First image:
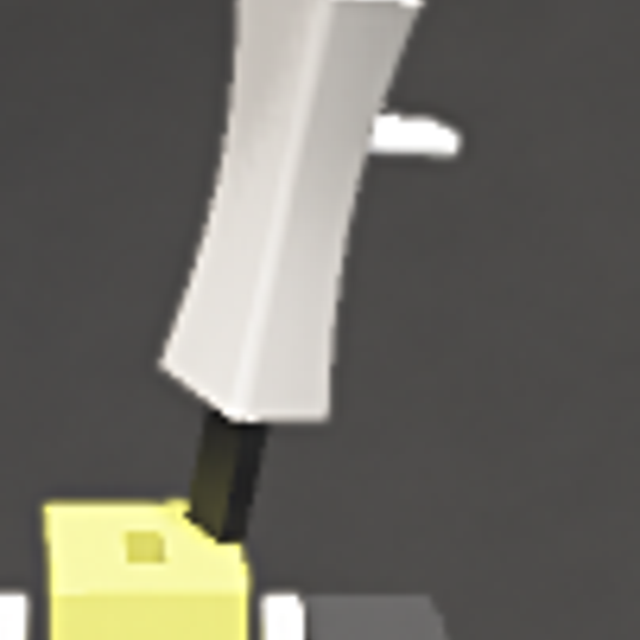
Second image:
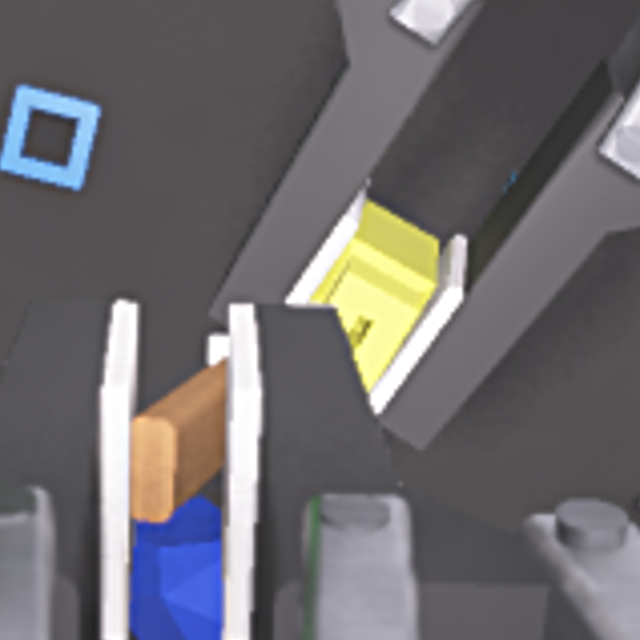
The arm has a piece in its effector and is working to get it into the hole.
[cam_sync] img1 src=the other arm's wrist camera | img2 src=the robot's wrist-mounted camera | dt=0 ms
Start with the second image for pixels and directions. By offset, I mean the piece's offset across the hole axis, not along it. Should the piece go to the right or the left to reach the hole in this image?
The right
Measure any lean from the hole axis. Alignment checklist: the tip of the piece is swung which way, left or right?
right
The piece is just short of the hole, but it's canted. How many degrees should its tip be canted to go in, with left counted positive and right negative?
+10°
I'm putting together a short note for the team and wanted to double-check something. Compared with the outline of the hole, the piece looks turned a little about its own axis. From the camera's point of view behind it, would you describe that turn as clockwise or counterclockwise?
Counterclockwise
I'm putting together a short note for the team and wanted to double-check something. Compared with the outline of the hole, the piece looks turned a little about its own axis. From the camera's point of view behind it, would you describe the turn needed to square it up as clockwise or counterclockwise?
Clockwise
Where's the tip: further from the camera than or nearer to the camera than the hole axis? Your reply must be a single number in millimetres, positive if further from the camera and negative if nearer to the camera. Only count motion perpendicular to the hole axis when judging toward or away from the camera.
0
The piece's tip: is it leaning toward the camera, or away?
away
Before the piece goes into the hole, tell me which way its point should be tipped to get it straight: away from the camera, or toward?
Toward
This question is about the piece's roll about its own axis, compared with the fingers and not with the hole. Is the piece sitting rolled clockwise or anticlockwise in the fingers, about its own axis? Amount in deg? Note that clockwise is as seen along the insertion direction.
Hard to tell from this view: somewhere between 30 degrees clockwise and 3 degrees anticlockwise. A closer look or another angle would help.
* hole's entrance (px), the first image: [145, 546]
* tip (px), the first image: [213, 531]
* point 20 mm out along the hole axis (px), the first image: [146, 161]
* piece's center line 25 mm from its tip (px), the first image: [315, 50]
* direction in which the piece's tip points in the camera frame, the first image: [-0.18, 0.87, 0.47]
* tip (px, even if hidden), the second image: [327, 324]
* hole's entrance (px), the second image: [358, 332]
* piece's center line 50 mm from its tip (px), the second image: [212, 419]
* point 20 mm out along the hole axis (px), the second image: [349, 383]
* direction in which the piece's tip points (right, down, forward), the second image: [0.32, -0.24, 0.92]
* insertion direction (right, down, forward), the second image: [0.17, -0.34, 0.92]
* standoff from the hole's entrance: 0 mm
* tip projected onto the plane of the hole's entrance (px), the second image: [328, 323]
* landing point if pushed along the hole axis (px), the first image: [213, 538]
